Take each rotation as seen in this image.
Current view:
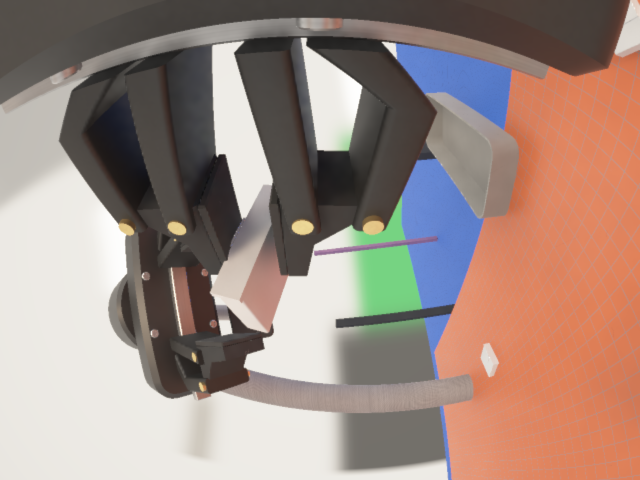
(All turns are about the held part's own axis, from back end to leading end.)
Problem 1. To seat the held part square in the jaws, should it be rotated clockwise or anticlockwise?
Anticlockwise
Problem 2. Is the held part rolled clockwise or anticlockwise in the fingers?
Clockwise
